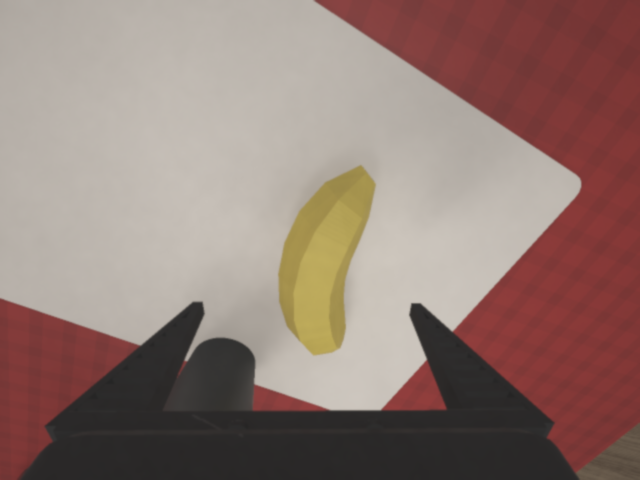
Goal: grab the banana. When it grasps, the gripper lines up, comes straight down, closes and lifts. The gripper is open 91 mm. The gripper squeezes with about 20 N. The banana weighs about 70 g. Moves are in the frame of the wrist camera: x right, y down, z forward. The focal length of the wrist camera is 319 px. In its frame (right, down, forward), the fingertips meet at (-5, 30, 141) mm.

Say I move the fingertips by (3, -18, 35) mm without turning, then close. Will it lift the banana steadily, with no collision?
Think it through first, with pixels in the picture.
Open fingertips: (231, 261) and (397, 262)
Their height above the table: 7 mm
Way in: clear.
The fingers overlap it by 24 mm from their tips.
Width at the pads: 37 mm
Once gripped, the pads press on it about 5° from head-on.
Weight: about 70 g
Center of mass: (320, 276), 9 mm horizontally from the middle of where it's gripped
The pads can hold that.
Answer: Yes
